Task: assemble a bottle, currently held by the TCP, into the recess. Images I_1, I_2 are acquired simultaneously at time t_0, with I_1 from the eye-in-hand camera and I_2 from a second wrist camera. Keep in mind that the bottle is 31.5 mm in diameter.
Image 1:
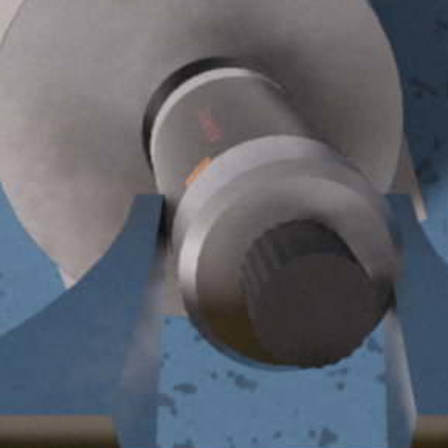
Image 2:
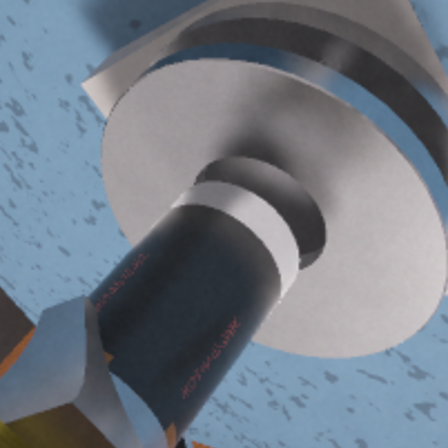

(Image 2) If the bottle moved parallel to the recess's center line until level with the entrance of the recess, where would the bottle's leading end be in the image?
(254, 214)

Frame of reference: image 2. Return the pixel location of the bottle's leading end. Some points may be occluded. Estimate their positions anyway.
(238, 237)

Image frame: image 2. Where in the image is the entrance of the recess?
(257, 217)

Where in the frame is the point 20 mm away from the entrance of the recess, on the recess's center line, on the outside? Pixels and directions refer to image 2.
(216, 277)

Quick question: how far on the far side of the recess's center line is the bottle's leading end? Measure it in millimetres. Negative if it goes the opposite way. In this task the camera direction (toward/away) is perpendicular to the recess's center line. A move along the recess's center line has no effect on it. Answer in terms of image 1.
-0.3

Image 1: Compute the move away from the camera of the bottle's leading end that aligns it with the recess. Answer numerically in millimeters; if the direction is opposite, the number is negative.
0.3

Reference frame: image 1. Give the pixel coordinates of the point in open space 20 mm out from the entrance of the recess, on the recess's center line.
(226, 162)

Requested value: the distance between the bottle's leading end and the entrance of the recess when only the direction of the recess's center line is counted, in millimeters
7.8 mm

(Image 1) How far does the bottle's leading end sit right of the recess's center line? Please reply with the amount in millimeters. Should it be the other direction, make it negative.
1.0

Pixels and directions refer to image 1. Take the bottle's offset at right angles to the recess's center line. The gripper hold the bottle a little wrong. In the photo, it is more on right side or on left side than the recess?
Right side

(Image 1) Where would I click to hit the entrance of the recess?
(221, 135)

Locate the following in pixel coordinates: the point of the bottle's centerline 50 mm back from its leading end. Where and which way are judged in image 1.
(271, 226)

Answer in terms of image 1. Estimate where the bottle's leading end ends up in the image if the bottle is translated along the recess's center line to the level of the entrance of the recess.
(226, 133)

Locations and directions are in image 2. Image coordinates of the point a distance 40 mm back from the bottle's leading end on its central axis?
(141, 356)

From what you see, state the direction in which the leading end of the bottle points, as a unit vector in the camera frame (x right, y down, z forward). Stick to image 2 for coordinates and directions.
[0.55, -0.67, 0.50]

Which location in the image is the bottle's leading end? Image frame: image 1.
(228, 143)

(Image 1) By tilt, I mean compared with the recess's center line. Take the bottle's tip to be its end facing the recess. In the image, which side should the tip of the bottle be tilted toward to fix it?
Right

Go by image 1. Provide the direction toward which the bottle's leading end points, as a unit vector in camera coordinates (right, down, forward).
[-0.20, -0.31, 0.93]

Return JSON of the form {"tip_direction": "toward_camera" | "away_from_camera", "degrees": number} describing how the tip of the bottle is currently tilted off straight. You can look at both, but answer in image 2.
{"tip_direction": "away_from_camera", "degrees": 3}

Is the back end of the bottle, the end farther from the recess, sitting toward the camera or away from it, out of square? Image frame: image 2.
Toward the camera
